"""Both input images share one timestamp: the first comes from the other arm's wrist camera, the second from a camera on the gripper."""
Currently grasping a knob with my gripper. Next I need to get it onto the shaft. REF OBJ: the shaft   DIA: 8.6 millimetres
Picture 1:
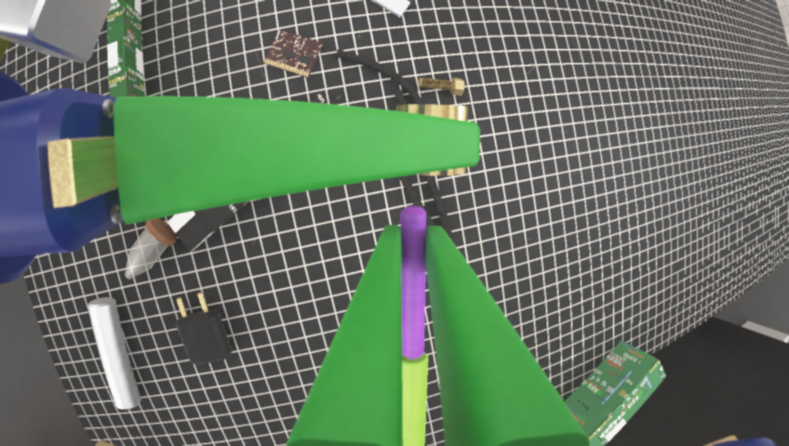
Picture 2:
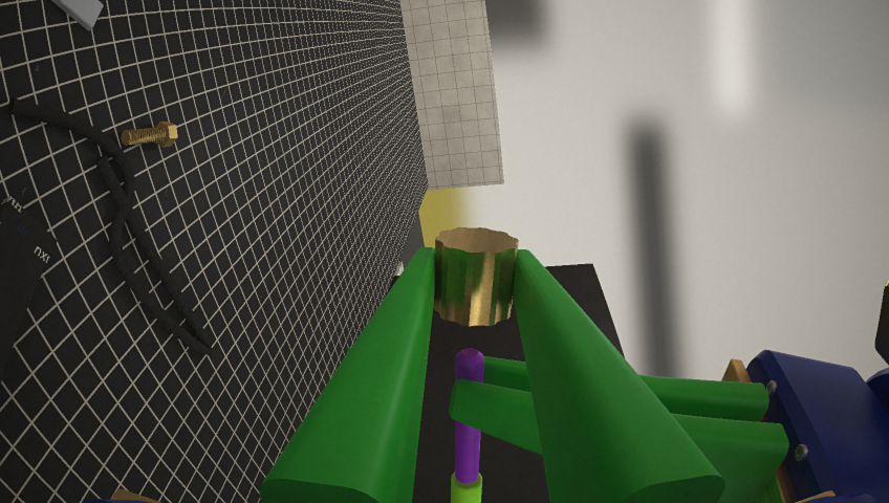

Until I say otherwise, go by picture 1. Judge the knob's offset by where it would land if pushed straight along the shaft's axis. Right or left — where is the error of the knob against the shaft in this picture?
Right

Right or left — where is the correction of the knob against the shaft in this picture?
Left

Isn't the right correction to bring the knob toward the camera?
Yes

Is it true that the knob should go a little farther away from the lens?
No

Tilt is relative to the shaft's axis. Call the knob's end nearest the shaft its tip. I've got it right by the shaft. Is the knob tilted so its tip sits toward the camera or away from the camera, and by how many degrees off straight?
Tip away from the camera, 3°

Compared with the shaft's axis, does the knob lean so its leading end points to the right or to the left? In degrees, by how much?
left, 1 degree

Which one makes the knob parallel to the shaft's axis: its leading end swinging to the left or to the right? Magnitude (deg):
right, 1 degree
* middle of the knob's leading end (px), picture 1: (431, 170)
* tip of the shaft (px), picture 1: (413, 207)
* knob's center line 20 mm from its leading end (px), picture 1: (432, 111)
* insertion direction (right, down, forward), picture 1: [0.01, 0.98, 0.21]
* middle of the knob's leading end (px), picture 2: (472, 307)
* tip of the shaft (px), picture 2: (469, 352)
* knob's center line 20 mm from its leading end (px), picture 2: (477, 244)
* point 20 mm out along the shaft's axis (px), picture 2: (471, 292)
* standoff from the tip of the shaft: 0.0121 m
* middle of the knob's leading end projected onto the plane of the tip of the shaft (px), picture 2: (471, 341)
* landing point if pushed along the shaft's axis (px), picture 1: (431, 206)
